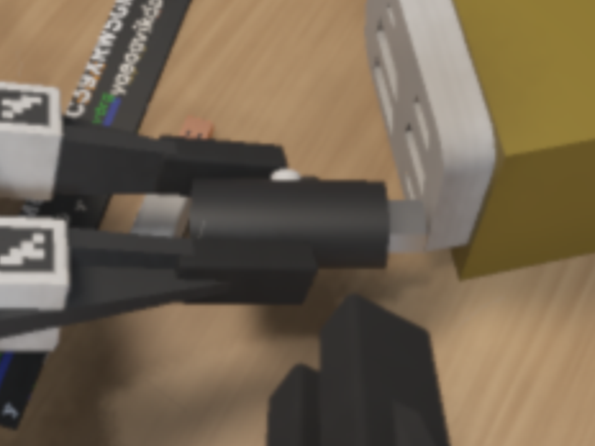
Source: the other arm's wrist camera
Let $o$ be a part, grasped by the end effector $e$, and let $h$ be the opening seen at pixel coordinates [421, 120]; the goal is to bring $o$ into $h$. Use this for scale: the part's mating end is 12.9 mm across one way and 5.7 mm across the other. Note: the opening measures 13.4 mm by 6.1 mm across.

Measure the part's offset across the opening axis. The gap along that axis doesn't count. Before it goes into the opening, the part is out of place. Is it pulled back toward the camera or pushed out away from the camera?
Pushed out
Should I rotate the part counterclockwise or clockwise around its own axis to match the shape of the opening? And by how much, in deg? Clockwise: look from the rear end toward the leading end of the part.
12° clockwise
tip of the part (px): [423, 224]
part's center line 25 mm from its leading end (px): [321, 223]
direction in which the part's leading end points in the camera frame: [0.99, 0.01, 0.12]
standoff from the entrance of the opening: 1.8 mm
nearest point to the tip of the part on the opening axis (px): [414, 121]
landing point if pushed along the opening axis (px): [430, 222]
